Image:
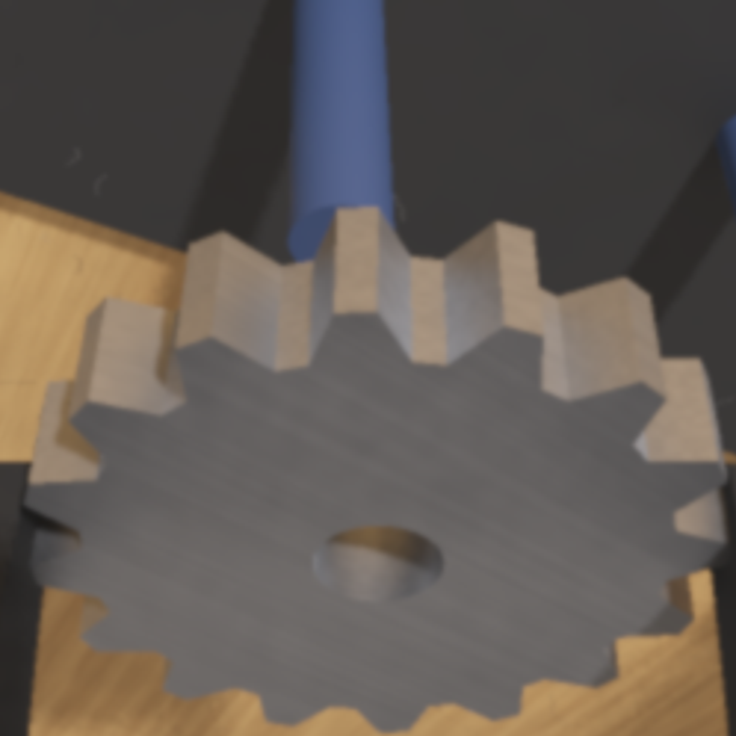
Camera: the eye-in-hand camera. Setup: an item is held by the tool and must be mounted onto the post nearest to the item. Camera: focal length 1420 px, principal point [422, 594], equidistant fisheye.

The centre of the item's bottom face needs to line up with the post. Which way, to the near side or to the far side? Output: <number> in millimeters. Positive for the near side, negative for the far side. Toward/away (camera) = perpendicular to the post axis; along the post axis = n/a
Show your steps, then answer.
Leading end at [378, 464], post at [341, 242]
Gap along the axis ≈ 27.5 mm
Pushed straight on, it lands at [369, 231]
Its miss has a component of 9.5 px to the near side
Scale that way ≈ 7.12 px/mm
Offset = 9.5 / 7.12 = 1.3 mm
Answer: -1.3

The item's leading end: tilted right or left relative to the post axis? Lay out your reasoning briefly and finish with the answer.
Leading end at [378, 464]
10 mm back along its center line: [378, 560]
If it were straight, that would be at [382, 565]
The difference has a component of 3.9 px left
At about 12.34 px/mm, that's 3.9 / 12.34 = 0.3 mm
Its rear end leans asin(0.3 / 10) = 2° that way, so its leading end points right
Answer: Right

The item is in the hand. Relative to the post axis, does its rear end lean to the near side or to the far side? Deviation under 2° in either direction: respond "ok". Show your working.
Leading end at [378, 464]
10 mm back along its center line: [378, 560]
If it were straight, that would be at [382, 565]
The difference has a component of 4.4 px to the near side
At about 6.35 px/mm, that's 4.4 / 6.35 = 0.7 mm
Its rear end leans asin(0.7 / 10) = 4° that way, so its leading end points to the far side
Answer: Near side
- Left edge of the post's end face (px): [288, 243]
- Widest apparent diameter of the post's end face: 106 px
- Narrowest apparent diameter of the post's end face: 72 px
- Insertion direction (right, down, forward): [-0.05, -0.87, 0.49]
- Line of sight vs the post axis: 46°
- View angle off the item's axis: 51°
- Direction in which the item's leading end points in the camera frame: [-0.02, -0.83, 0.55]
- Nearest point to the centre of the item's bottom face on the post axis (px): [346, 474]
